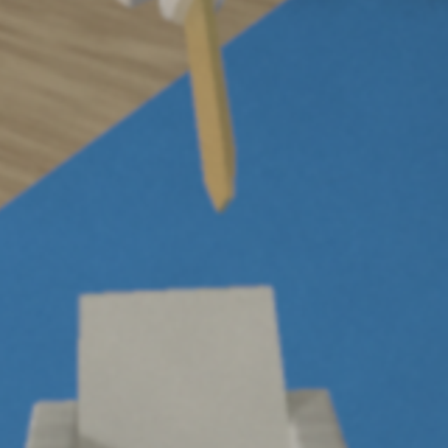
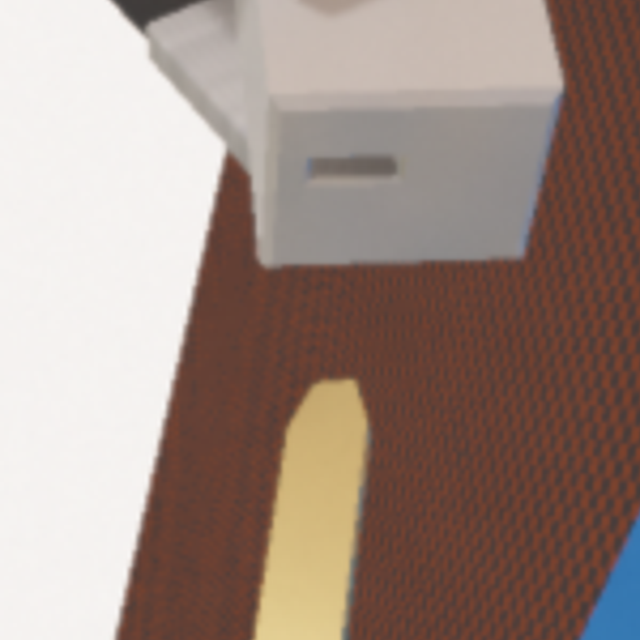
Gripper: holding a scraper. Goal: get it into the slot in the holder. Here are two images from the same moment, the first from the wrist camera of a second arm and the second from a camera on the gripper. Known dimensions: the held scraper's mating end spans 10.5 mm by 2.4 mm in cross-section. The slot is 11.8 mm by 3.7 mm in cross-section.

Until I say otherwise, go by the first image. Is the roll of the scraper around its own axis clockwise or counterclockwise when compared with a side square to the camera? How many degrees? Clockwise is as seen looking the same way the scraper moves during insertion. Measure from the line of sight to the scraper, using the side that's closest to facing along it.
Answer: counterclockwise, 24°
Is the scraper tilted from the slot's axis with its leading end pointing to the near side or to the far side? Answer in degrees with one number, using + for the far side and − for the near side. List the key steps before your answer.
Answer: Leading end at [225, 204]
30 mm back along its center line: [207, 75]
If it were straight, that would be at [214, 95]
The difference has a component of 23.2 px to the near side
At about 3.82 px/mm, that's 23.2 / 3.82 = 6.1 mm
Its rear end leans asin(6.1 / 30) = 12° that way, so its leading end points to the far side
Final answer: 12
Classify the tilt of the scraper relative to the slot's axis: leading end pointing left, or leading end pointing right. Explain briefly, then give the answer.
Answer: Leading end at [225, 204]
30 mm back along its center line: [207, 75]
If it were straight, that would be at [214, 95]
The difference has a component of 6.8 px left
At about 5.0 px/mm, that's 6.8 / 5.0 = 1.4 mm
Its rear end leans asin(1.4 / 30) = 3° that way, so its leading end points right
Final answer: right
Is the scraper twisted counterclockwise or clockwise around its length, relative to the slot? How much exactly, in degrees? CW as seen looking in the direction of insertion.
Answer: counterclockwise, 18°
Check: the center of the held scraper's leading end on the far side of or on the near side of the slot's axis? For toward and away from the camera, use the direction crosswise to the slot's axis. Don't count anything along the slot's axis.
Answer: near side
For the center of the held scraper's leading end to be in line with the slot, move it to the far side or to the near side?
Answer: far side
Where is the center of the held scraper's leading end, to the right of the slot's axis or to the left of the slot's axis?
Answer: right
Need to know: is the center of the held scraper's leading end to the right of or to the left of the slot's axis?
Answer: right
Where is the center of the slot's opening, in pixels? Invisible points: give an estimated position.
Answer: [156, 328]
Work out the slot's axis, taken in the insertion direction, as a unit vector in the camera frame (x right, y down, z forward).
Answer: [0.06, 0.78, -0.62]
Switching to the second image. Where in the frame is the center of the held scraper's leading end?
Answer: [335, 384]
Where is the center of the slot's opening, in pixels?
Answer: [355, 171]
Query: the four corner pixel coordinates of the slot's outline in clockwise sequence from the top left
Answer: [311, 161], [401, 159], [398, 179], [310, 182]
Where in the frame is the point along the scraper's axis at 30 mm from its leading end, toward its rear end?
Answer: [310, 569]
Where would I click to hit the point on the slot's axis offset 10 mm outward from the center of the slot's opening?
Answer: [363, 227]
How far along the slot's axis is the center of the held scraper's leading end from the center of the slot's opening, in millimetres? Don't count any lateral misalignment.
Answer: 24.7 mm
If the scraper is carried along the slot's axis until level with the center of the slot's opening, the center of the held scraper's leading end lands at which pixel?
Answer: [318, 243]
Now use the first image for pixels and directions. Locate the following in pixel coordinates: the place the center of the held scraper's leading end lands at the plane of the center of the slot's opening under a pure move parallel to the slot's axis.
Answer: [235, 310]
